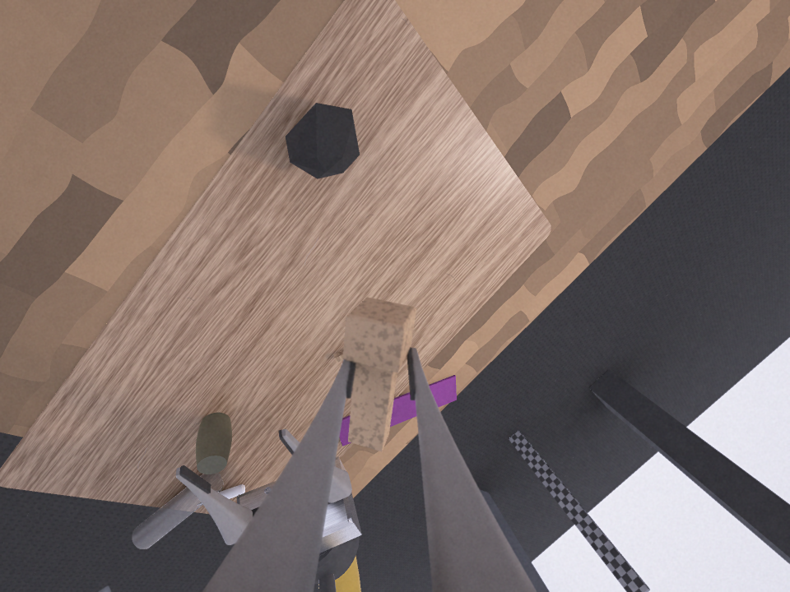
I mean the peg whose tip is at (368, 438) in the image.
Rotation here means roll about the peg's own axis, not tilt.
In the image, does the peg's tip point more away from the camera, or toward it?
away
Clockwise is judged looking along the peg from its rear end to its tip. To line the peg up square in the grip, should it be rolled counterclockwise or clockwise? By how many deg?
16° counterclockwise
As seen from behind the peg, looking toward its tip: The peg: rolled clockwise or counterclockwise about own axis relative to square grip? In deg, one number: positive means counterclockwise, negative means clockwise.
-16
